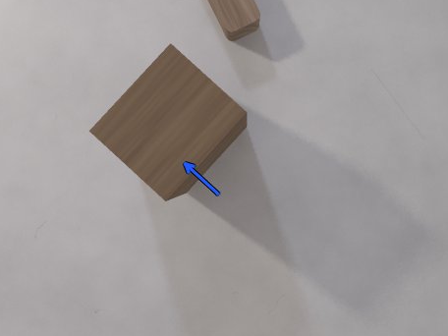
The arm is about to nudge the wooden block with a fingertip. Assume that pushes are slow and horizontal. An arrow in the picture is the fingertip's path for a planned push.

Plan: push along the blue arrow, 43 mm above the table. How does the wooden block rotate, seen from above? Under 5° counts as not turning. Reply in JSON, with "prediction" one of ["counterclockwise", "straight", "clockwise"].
{"prediction": "clockwise"}
